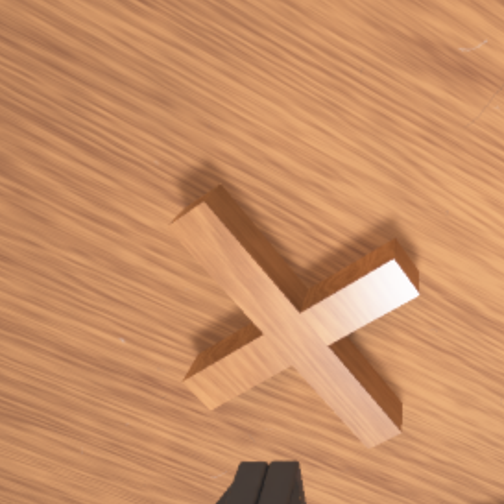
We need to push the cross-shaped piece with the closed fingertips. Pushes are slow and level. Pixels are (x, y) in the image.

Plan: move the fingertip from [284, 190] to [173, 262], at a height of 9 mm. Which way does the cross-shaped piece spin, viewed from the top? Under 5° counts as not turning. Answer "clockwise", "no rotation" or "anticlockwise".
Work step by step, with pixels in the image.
In the image, it goes mostly left.
The center of mass is at [300, 326].
The push's line passes above the center of mass.
Pushing left, above the center of mass, turns it counterclockwise.
Answer: anticlockwise
